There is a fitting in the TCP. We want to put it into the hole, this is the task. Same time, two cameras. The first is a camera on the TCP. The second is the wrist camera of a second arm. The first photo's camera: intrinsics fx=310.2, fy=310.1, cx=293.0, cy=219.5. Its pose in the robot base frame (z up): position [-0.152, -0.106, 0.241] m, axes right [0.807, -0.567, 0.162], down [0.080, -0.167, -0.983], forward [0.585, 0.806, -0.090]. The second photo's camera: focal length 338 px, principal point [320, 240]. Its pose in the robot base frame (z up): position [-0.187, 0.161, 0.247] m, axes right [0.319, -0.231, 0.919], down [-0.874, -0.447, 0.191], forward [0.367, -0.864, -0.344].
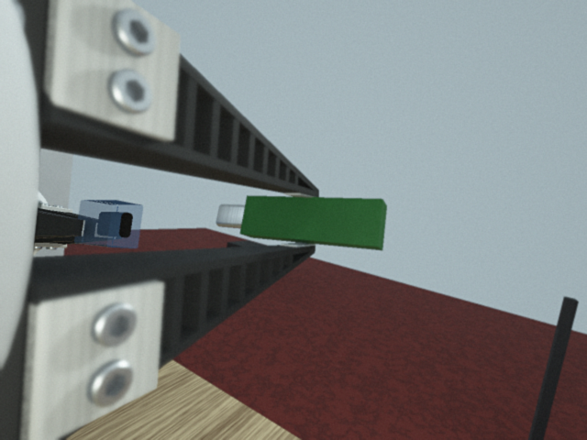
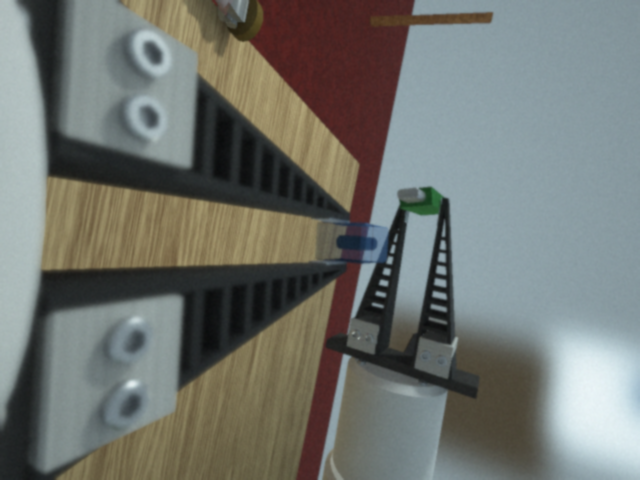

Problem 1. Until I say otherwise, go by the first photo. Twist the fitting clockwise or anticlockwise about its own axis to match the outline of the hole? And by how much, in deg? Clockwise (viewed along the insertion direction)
anticlockwise, 6 deg

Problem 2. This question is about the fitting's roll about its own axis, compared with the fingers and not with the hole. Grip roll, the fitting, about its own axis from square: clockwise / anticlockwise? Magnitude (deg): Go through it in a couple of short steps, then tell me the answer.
Across its tip, its midline runs from [218, 226] to [222, 204]
Square in the fingers, that would run from [220, 226] to [221, 204]
So it's rolled about 12° clockwise
Final answer: clockwise, 12 deg

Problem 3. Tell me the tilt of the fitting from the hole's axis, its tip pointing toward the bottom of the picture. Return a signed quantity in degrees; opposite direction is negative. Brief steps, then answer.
Tip at [220, 215]
50 mm back along its center line: [325, 221]
If it were straight, that would be at [325, 218]
The difference has a component of 3.2 px toward the bottom of the picture
At about 2.67 px/mm, that's 3.2 / 2.67 = 1.2 mm
Its rear end leans asin(1.2 / 50) = 1° that way, so its tip points toward the top of the picture
Final answer: -1

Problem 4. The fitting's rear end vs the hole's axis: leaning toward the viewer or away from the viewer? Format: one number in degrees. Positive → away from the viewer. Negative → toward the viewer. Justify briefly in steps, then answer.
If it were straight, the fitting would be seen about 49° from end-on
It's seen about 50° from end-on
Its rear end leans 50 - 49 = 1° away from the viewer, so its tip points toward the viewer
Final answer: 1

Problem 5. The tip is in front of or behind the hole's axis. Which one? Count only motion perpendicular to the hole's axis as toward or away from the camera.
behind

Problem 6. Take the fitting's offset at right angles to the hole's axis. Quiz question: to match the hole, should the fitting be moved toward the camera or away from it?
Toward it

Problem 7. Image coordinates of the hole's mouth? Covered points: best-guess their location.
[126, 225]

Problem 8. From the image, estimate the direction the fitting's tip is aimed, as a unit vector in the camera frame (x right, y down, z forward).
[-0.89, -0.06, 0.45]

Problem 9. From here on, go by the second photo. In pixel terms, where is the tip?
[407, 193]

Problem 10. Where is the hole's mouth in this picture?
[364, 243]

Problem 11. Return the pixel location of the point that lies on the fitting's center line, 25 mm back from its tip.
[419, 199]

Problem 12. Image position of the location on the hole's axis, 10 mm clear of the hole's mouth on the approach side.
[373, 244]

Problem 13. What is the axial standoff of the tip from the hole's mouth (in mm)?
28.8 mm

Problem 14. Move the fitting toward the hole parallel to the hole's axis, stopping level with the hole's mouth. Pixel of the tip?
[388, 182]

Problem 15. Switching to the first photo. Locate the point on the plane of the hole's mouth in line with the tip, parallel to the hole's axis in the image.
[175, 213]

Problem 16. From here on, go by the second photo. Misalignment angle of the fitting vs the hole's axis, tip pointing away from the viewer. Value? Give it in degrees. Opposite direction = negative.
-2

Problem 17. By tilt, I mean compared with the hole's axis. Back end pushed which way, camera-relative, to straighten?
Toward the camera.
